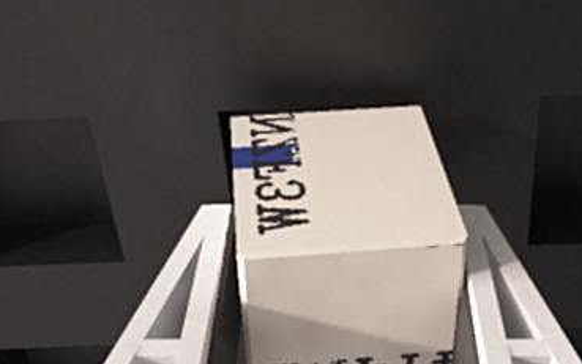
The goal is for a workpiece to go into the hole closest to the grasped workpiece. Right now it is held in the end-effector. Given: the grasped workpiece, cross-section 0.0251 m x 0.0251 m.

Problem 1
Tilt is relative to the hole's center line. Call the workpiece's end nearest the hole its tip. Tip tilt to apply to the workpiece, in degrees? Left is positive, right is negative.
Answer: -7°
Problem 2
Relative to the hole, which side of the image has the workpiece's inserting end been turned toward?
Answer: Left
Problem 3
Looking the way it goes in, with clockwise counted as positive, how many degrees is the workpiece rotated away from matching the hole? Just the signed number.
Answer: +3
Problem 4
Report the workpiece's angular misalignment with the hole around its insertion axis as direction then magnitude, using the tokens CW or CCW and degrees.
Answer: CW 3
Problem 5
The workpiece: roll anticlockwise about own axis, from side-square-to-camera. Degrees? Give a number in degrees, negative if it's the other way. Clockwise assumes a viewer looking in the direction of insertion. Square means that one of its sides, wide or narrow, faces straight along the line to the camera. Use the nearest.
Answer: -8
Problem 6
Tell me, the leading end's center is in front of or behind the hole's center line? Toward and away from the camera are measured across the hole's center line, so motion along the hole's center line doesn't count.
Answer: in front
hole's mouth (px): (318, 184)
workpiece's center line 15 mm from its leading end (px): (339, 253)
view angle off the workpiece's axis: 35 degrees
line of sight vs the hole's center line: 36 degrees
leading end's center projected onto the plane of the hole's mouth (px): (327, 164)
